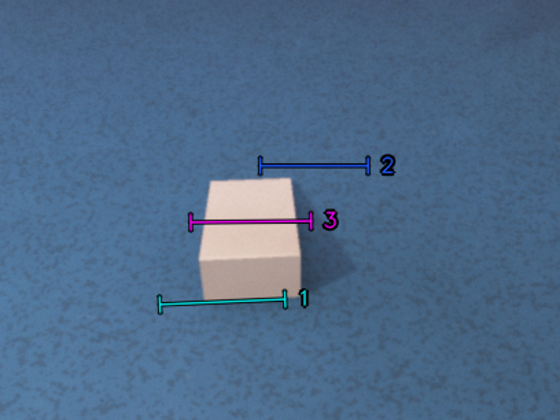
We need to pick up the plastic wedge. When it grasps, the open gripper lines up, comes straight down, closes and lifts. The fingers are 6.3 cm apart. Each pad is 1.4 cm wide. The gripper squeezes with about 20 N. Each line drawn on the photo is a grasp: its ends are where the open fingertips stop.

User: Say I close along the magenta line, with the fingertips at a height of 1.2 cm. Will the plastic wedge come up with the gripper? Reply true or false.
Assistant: true
